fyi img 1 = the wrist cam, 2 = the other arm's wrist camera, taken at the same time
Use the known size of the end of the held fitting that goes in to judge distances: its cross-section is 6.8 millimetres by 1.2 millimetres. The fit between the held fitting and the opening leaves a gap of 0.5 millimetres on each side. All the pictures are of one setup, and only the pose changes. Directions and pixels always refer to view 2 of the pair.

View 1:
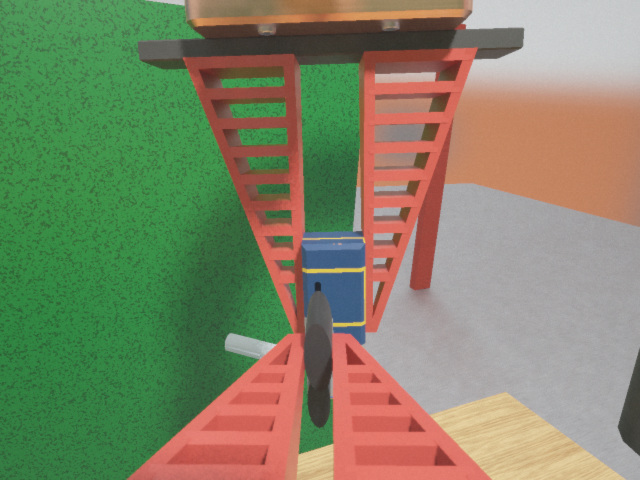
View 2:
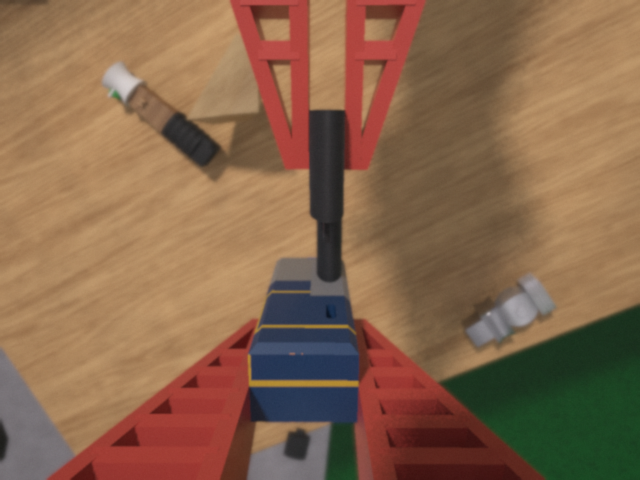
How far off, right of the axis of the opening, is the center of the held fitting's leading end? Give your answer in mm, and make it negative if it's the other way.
-1.1
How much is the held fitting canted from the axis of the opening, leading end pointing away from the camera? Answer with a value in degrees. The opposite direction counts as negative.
0
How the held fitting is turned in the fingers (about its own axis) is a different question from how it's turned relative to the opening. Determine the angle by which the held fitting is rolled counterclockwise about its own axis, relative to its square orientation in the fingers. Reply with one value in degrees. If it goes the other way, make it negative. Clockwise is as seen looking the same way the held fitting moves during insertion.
3

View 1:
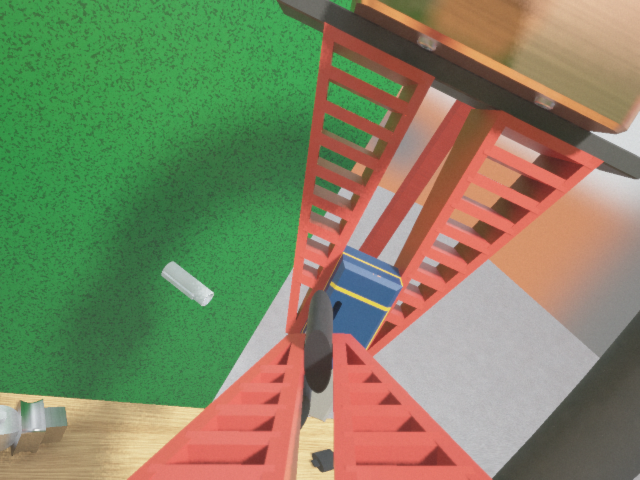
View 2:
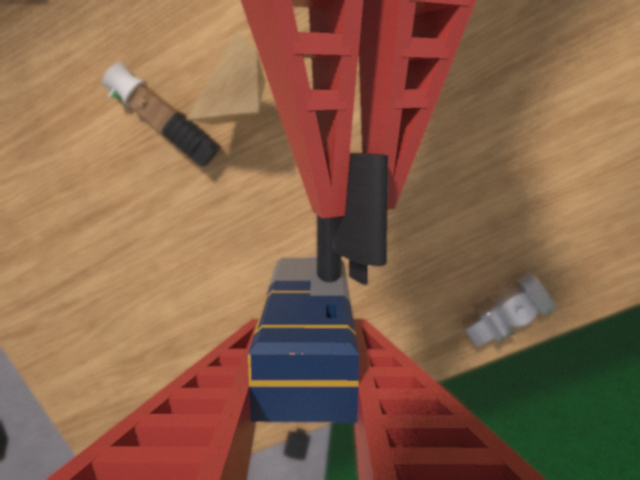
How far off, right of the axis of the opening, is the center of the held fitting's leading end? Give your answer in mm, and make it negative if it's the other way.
5.6
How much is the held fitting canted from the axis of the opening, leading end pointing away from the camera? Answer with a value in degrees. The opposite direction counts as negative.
-1
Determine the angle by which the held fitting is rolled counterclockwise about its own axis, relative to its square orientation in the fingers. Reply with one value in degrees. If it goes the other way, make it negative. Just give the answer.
0

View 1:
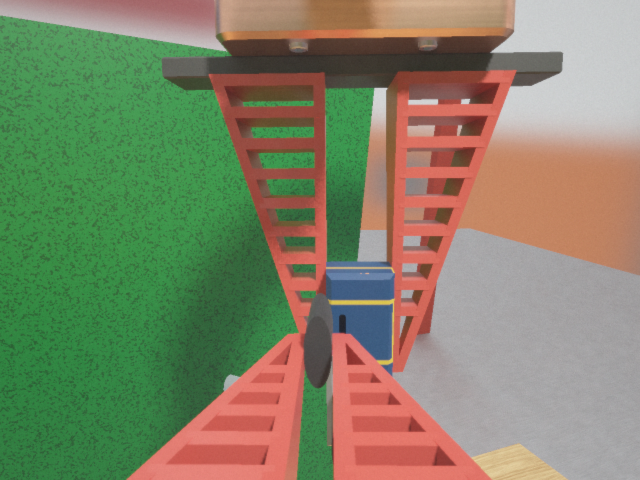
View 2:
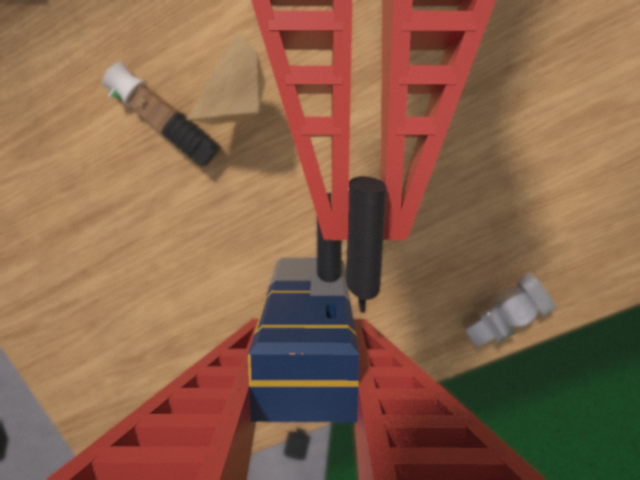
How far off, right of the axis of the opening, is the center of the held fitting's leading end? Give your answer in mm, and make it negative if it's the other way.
6.5
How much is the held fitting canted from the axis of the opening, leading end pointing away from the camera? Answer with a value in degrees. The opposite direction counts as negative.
2
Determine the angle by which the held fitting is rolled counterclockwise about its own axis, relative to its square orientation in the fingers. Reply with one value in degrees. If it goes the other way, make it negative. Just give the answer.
0
